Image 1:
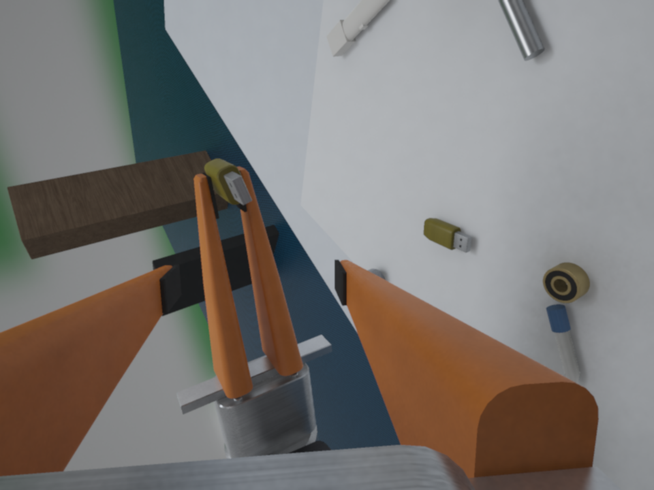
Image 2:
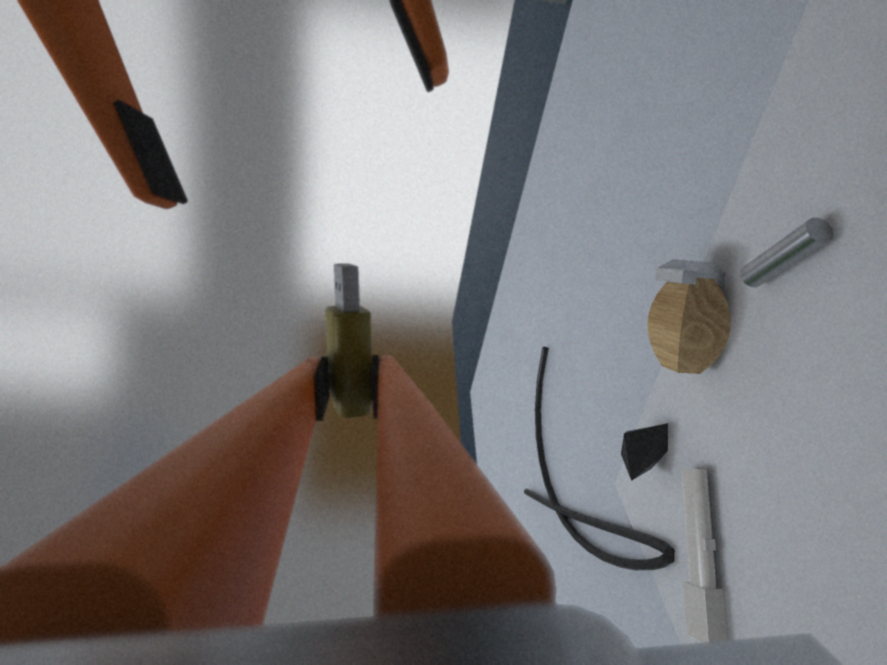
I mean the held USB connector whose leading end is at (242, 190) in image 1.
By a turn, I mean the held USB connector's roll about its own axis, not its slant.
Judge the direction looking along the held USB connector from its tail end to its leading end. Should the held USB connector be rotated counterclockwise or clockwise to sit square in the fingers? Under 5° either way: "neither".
Counterclockwise
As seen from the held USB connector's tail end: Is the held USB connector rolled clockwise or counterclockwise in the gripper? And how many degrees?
Clockwise, 15°
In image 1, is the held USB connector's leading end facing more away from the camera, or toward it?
Toward
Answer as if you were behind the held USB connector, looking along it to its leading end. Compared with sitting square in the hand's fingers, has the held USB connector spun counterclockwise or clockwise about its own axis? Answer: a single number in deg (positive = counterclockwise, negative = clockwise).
-15
